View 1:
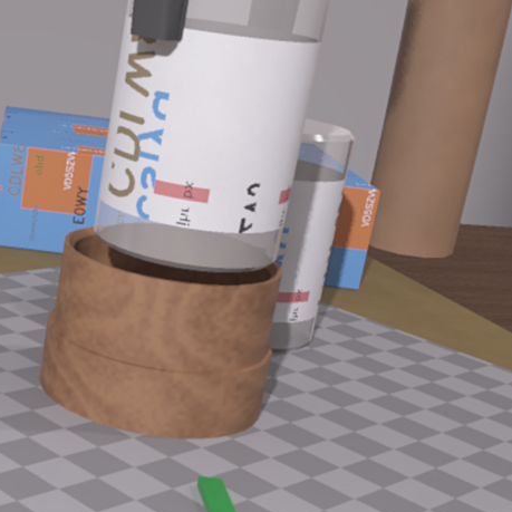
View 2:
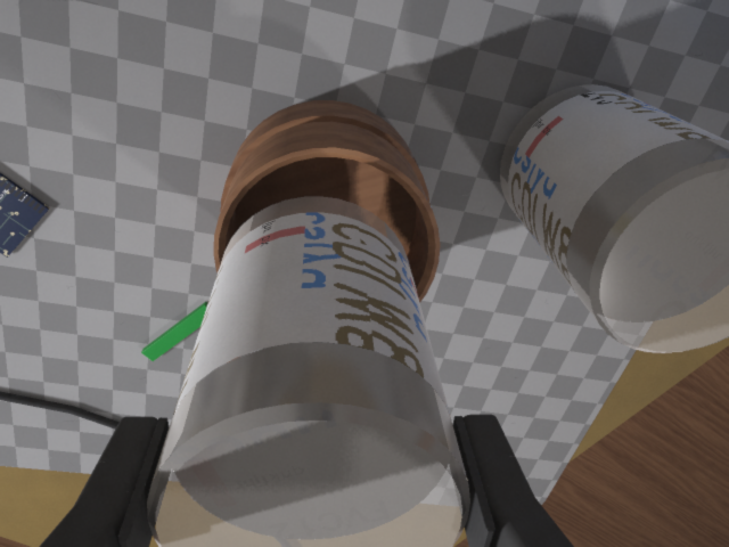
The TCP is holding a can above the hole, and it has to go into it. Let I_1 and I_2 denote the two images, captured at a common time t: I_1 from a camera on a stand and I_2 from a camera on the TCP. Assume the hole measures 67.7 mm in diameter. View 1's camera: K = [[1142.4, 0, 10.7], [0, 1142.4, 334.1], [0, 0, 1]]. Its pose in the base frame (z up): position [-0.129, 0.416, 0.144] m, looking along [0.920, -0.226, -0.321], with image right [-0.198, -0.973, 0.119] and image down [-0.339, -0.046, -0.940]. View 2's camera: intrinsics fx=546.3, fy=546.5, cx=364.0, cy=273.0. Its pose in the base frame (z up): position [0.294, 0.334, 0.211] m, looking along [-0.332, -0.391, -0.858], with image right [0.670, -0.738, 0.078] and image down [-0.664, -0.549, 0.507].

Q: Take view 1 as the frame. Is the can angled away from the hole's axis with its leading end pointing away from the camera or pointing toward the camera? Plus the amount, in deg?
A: 0.9° away
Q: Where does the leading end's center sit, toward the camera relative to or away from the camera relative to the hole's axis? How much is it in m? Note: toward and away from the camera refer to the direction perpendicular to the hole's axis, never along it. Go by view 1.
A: 0.0064 m toward
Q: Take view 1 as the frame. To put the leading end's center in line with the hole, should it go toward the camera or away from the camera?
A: Away
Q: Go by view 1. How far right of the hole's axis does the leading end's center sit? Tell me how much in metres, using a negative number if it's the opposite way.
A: 0.0033
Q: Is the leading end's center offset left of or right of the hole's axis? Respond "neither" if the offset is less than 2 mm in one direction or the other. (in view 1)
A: Right
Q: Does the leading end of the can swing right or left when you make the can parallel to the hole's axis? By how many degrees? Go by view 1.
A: 0.2° right
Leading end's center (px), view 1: (183, 246)
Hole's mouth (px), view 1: (172, 253)
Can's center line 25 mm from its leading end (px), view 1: (196, 172)
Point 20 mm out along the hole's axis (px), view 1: (182, 196)
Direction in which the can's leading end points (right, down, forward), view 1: [-0.12, 0.93, 0.34]
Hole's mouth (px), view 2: (328, 257)
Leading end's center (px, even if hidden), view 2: (316, 280)
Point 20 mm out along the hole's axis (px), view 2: (330, 289)
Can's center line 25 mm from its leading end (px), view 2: (315, 326)
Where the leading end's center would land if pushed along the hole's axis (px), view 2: (316, 273)
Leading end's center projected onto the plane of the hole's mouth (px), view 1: (181, 259)
